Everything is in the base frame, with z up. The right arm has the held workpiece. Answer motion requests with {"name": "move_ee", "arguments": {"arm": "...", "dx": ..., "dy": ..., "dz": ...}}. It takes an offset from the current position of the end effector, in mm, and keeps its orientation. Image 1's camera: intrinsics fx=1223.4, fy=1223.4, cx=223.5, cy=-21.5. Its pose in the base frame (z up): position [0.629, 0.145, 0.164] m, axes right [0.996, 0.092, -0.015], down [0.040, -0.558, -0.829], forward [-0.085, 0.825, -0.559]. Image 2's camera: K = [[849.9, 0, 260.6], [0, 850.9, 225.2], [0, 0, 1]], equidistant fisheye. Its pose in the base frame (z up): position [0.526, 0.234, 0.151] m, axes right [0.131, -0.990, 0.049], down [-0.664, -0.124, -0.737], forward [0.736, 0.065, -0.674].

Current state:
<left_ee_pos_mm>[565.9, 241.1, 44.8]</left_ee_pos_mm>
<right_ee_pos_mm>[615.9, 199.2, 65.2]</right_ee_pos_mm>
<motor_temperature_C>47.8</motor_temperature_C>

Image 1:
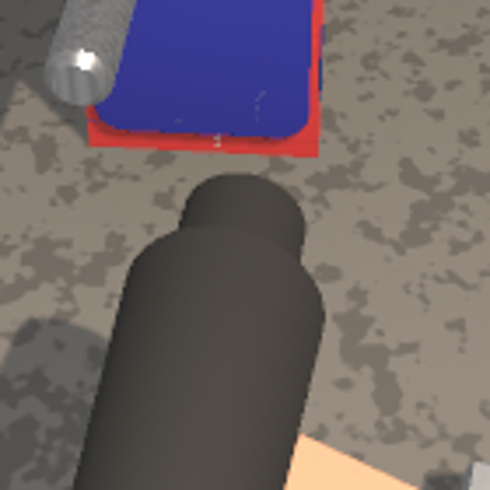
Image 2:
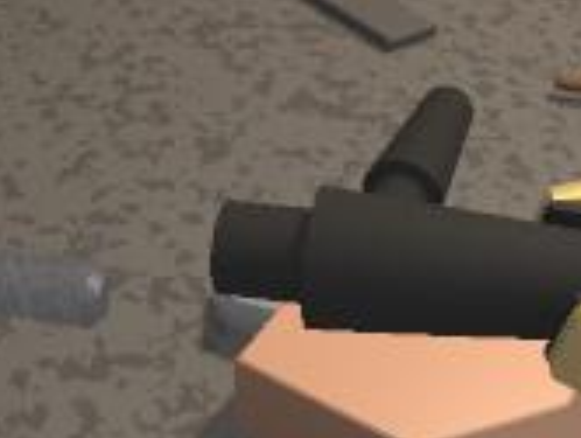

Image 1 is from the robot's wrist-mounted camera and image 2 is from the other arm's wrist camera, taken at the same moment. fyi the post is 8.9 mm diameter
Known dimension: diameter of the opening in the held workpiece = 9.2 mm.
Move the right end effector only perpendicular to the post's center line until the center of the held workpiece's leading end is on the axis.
{"name": "move_ee", "arguments": {"arm": "right", "dx": -21.8, "dy": 0.0, "dz": 9.3}}
